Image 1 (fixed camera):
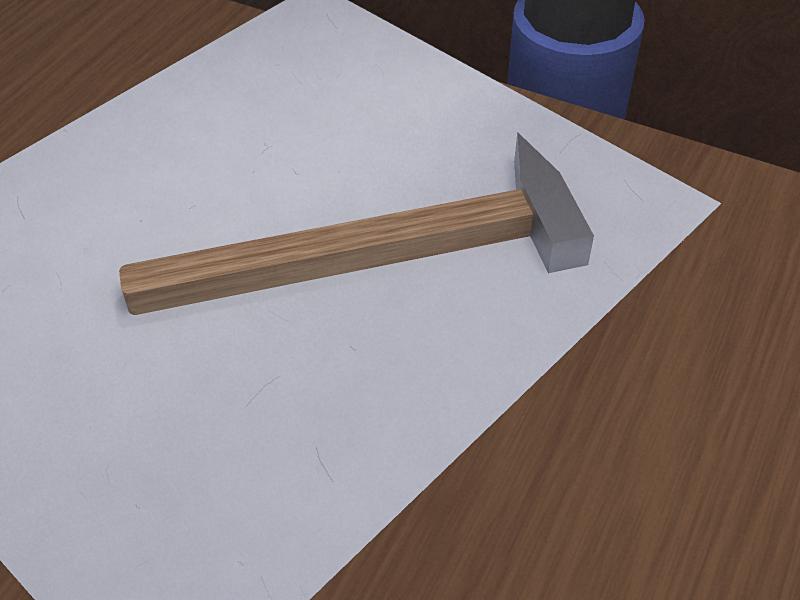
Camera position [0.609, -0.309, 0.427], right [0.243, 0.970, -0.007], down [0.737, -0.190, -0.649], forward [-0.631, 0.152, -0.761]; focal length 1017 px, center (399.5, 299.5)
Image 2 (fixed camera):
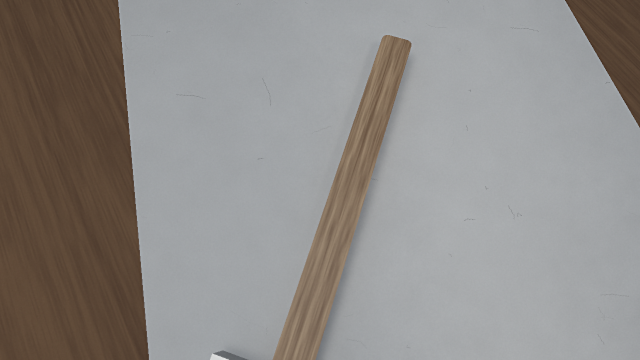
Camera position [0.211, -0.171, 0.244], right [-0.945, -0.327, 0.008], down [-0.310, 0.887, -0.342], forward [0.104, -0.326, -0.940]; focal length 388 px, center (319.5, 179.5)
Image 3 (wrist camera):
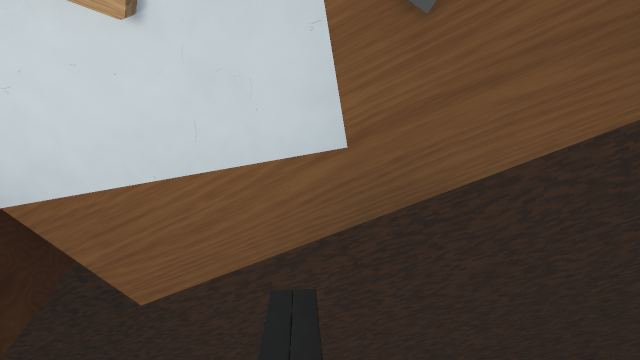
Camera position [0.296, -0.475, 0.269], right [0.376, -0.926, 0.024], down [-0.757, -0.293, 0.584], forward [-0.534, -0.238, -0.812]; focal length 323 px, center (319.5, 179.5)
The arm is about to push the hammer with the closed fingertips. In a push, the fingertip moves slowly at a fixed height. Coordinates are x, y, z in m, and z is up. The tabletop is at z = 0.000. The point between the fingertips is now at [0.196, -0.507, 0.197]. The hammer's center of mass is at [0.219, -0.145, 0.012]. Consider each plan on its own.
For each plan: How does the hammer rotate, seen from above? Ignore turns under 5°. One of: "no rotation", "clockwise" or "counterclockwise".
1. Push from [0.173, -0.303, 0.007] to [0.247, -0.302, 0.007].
counterclockwise
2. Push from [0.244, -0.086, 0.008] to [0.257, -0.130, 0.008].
clockwise
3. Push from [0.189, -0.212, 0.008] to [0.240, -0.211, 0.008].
counterclockwise
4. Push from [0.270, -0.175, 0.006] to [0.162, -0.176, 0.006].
clockwise
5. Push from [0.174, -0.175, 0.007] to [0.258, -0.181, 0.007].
counterclockwise
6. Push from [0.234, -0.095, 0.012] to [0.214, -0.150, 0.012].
no rotation
